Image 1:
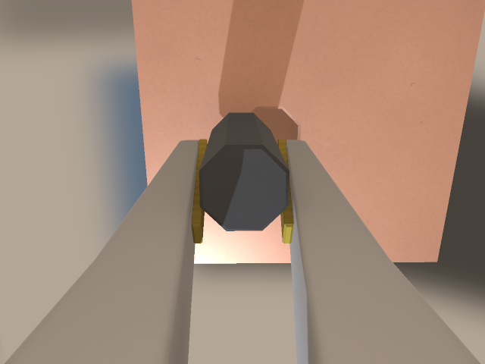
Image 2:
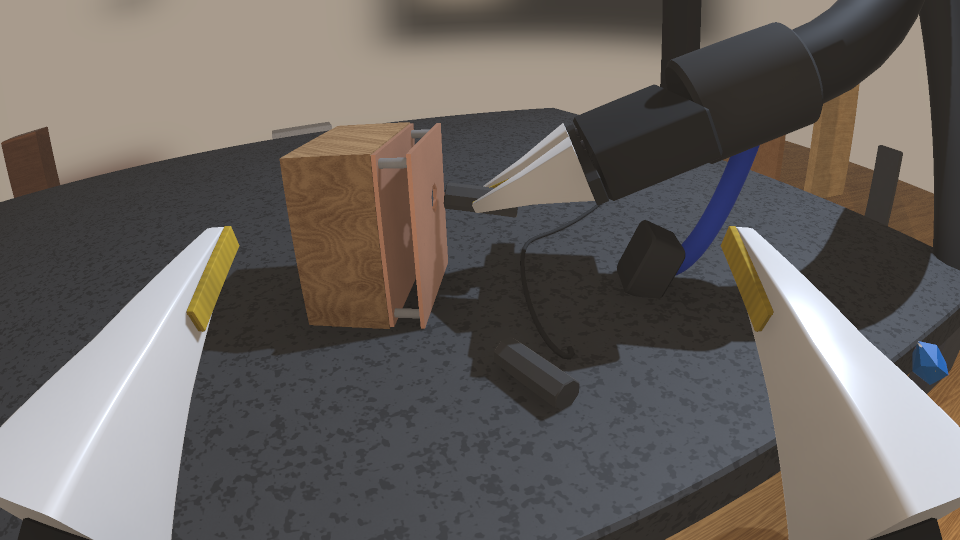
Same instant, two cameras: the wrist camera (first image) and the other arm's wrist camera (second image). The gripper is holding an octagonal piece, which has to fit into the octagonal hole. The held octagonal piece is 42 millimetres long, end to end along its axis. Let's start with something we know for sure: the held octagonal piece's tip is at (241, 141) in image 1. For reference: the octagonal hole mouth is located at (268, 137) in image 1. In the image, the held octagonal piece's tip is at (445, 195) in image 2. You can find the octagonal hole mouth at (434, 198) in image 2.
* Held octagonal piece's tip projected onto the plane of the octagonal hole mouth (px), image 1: (241, 135)
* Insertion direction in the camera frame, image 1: [-0.01, -0.38, 0.92]
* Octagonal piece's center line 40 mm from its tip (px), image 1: (244, 187)
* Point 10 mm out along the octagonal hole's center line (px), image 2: (452, 197)
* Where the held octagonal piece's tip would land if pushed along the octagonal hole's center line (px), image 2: (436, 195)
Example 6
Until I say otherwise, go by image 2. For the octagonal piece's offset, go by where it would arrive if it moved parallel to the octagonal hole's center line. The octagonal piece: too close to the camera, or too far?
Too far
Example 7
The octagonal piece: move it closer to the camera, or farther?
Closer
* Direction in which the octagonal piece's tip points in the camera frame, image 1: [-0.01, -0.27, 0.96]
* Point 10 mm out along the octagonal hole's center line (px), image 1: (271, 150)
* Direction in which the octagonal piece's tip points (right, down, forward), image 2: [-0.99, -0.13, 0.05]
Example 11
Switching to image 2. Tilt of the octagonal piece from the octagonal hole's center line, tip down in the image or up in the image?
Up
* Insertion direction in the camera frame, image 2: [-1.00, -0.02, 0.10]
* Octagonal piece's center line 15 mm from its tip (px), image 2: (471, 198)
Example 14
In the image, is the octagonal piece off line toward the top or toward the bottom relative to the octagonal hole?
Toward the top
